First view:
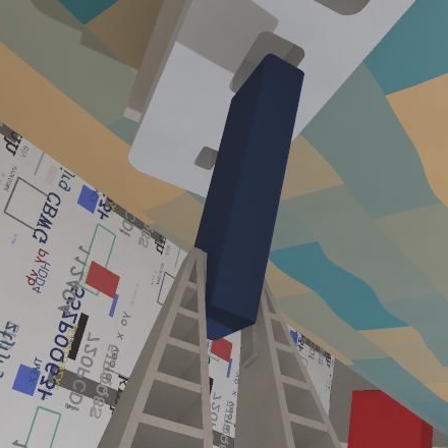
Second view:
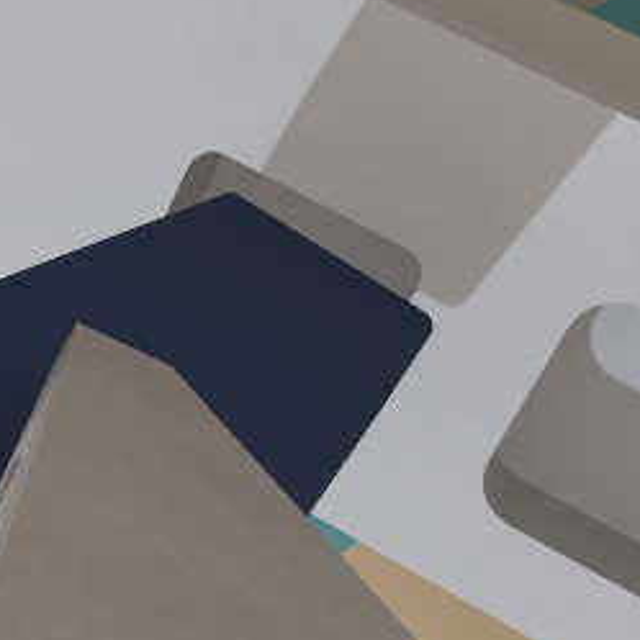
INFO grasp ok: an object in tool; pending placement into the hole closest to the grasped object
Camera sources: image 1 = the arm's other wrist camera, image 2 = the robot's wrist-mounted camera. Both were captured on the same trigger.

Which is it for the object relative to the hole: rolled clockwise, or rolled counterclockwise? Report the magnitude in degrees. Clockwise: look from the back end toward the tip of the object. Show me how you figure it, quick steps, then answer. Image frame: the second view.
Across its tip, its midline runs from (194, 240) to (404, 375)
Matched to the hole, that would run from (190, 247) to (408, 367)
So it's rolled about 4° clockwise
So: clockwise, 4 degrees
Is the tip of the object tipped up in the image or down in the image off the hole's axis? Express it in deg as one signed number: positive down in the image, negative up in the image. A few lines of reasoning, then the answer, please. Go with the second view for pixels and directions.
Tip at (297, 306)
30 mm back along its center line: (222, 365)
If it were straight, that would be at (233, 373)
The difference has a component of 7.1 px up in the image
At about 10.5 px/mm, that's 7.1 / 10.5 = 0.7 mm
Its back end leans asin(0.7 / 30) = 1° that way, so its tip points down in the image
So: 1
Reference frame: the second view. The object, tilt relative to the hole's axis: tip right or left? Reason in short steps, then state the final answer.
Tip at (297, 306)
30 mm back along its center line: (222, 365)
If it were straight, that would be at (233, 373)
The difference has a component of 11.2 px left
At about 10.63 px/mm, that's 11.2 / 10.63 = 1.1 mm
Its back end leans asin(1.1 / 30) = 2° that way, so its tip points right
So: right
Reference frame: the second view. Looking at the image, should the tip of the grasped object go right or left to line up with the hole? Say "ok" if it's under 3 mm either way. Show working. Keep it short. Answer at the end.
Tip at (297, 306), hole at (280, 265)
Gap along the axis ≈ 12.5 mm
Pushed straight in, it lands at (317, 284)
Its miss has a component of 37.1 px right
Scale that way ≈ 8.19 px/mm
Offset = 37.1 / 8.19 = 4.5 mm
So: left
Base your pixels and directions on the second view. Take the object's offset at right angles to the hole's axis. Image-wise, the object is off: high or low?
Low
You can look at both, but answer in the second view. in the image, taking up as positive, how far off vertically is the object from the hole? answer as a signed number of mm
-2.1 mm
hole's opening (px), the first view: (265, 71)
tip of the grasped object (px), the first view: (266, 87)
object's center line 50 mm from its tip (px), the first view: (238, 210)
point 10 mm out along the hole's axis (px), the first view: (260, 91)
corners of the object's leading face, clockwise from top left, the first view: (268, 51), (306, 72), (263, 118), (229, 101)
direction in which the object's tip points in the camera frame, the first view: [0.21, -0.91, 0.36]
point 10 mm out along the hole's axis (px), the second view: (262, 280)
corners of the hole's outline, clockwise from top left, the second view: (199, 141), (432, 261), (362, 389), (140, 268)
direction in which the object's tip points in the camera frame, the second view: [0.36, -0.18, 0.92]
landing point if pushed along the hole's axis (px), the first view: (271, 61)
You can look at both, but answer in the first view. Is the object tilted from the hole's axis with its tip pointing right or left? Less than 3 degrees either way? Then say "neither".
neither
